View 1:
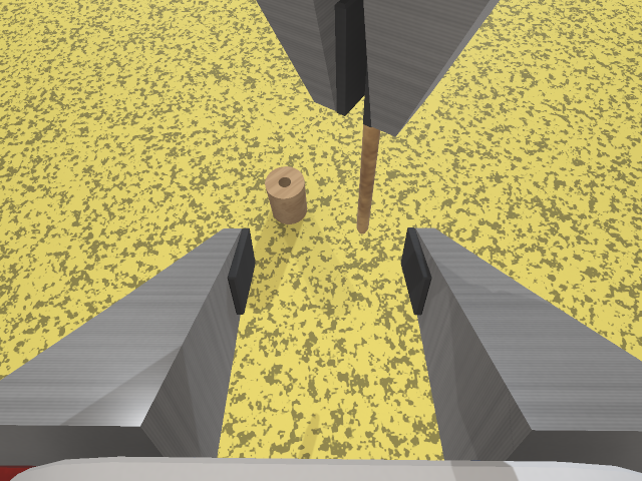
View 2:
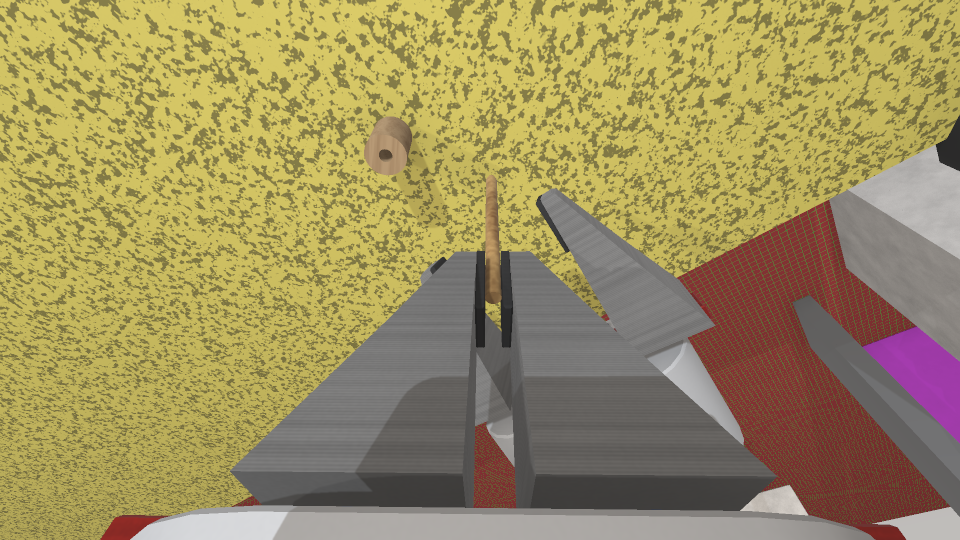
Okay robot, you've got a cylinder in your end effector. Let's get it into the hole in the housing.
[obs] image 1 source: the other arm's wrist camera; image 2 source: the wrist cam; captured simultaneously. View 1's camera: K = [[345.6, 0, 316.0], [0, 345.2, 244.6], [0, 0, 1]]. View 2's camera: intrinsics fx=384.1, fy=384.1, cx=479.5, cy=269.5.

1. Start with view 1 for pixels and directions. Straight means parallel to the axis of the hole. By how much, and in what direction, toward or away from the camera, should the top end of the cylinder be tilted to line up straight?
2° toward the camera
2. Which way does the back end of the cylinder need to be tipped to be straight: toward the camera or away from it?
The back end needs to be tipped toward the camera.
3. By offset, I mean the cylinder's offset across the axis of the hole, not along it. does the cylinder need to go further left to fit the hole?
yes
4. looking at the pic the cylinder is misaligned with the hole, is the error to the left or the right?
to the right
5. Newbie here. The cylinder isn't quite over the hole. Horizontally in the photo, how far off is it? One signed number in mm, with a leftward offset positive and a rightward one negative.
-30 mm
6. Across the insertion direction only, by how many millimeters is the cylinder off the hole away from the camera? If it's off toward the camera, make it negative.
-31 mm
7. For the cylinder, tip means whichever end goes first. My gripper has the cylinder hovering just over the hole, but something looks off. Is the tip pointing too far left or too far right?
Too far right.
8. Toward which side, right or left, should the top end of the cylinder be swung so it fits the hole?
right
